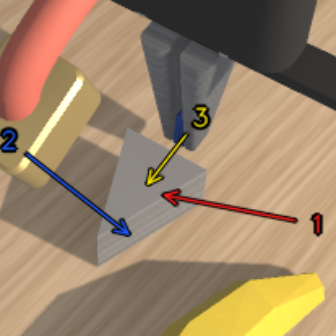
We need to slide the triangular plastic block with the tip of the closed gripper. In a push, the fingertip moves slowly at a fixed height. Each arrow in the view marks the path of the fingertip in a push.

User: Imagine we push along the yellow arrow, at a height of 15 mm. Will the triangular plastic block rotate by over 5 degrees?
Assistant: No

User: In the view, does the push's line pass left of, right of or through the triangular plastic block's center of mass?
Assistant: Through it

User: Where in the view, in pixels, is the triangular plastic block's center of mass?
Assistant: (143, 192)

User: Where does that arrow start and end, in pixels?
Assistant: From (186, 134) to (148, 183)
